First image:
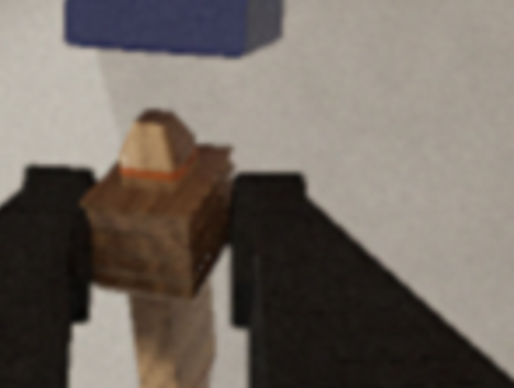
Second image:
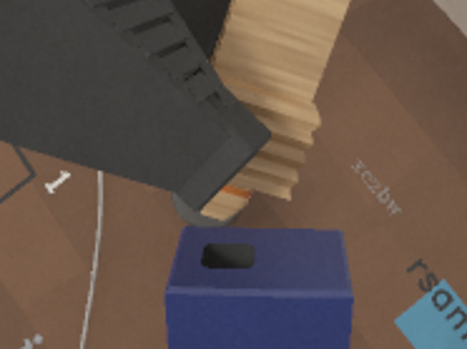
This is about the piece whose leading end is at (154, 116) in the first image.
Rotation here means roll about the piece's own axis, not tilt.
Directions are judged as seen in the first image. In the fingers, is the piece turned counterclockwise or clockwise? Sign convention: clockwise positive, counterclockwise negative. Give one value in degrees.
20.4
